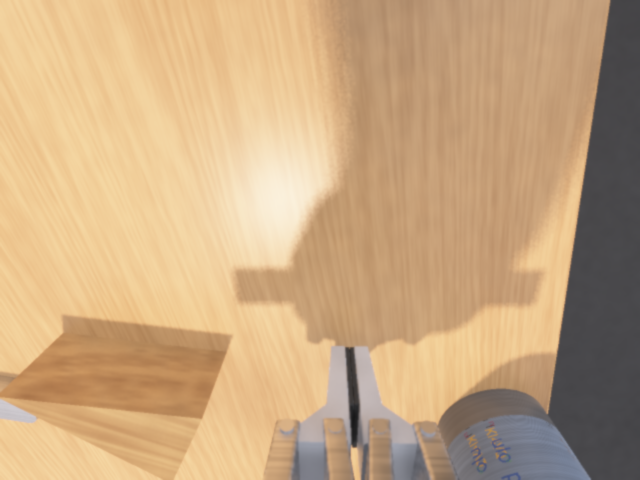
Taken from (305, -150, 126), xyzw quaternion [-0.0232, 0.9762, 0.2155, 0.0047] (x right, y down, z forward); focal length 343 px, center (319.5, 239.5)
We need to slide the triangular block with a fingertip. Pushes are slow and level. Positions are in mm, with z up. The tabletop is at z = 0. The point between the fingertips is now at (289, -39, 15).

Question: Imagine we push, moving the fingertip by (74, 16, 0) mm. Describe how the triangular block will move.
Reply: It slides, and turns counterclockwise by about 10° (seen from above).

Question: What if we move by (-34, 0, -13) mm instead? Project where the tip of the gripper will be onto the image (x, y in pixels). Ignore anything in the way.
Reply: (419, 350)

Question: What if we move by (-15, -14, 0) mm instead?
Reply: (388, 344)

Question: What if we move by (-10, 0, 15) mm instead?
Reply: (376, 396)
